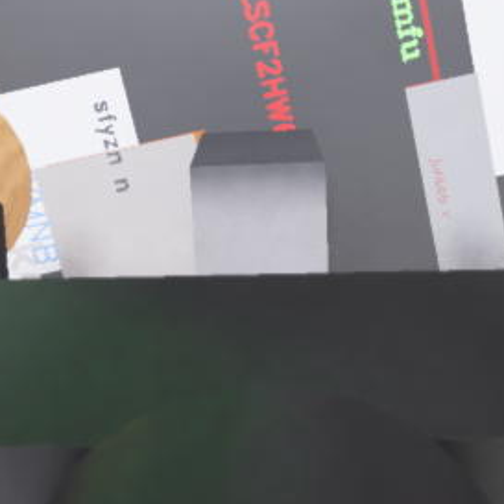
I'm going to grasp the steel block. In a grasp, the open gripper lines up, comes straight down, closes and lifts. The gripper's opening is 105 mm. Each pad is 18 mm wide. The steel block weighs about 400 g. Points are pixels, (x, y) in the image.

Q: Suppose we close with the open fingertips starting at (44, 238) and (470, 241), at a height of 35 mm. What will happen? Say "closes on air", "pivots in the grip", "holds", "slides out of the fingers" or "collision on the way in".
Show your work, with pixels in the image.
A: Way in: clear.
The fingers overlap it by 6 mm from their tips.
Width at the pads: 31 mm
Once gripped, the pads press on it head-on.
Weight: about 400 g
Center of mass: (259, 217), 1 mm horizontally from the middle of where it's gripped
The pads can hold that.
Answer: holds
